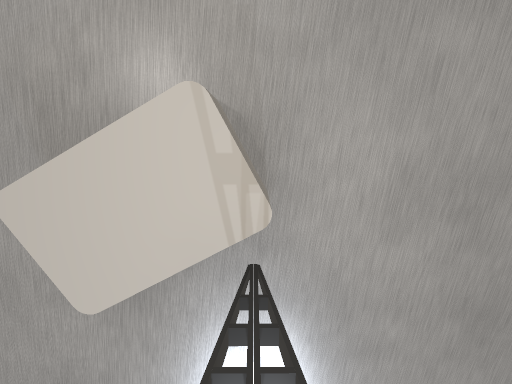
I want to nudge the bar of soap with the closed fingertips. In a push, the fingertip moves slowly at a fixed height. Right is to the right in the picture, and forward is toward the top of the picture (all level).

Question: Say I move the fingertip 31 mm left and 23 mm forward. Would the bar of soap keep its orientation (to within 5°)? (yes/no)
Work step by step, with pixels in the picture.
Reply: The push goes from (253, 268) to (185, 222).
In the picture, it goes mostly left.
The center of mass is at (149, 201).
The push's line passes through the center of mass.
Pushing left, through the center of mass, slides it with almost no turn.
Answer: yes

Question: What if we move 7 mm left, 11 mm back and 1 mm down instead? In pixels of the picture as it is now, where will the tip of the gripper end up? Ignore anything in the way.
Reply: (239, 287)
